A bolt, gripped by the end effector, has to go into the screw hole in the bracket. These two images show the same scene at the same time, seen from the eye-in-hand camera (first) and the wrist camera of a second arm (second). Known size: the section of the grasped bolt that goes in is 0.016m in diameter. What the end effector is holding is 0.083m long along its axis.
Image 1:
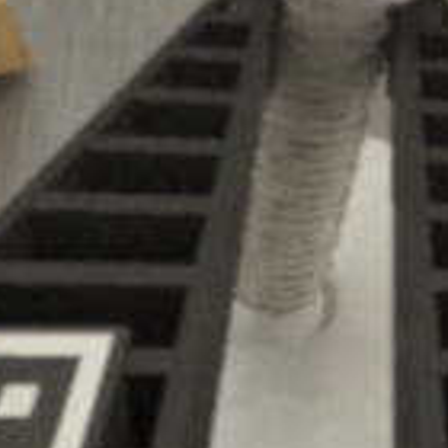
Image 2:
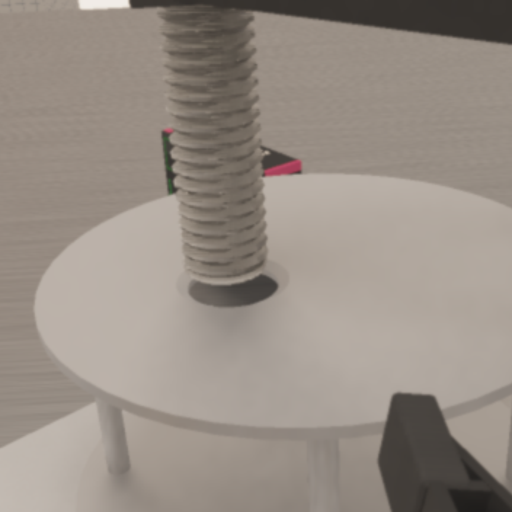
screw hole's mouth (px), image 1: (273, 294)
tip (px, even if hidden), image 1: (277, 277)
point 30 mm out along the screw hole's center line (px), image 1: (301, 166)
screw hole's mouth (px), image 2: (232, 280)
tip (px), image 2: (226, 266)
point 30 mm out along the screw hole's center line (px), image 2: (220, 120)
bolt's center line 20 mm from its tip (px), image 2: (217, 161)
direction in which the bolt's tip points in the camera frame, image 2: [0.04, 0.86, 0.51]
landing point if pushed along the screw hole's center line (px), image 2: (227, 279)
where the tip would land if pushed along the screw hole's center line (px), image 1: (275, 288)
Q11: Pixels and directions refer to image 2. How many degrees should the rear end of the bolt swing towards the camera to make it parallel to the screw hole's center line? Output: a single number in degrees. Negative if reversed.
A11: 0
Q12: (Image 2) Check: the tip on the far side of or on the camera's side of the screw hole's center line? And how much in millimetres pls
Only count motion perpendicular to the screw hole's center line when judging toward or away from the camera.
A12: 0.4 mm to the far side
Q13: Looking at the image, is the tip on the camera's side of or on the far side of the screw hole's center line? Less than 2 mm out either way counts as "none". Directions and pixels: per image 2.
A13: none
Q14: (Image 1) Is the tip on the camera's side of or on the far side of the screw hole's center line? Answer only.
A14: far side
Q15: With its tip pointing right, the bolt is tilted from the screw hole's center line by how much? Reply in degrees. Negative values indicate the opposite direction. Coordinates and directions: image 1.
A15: 0
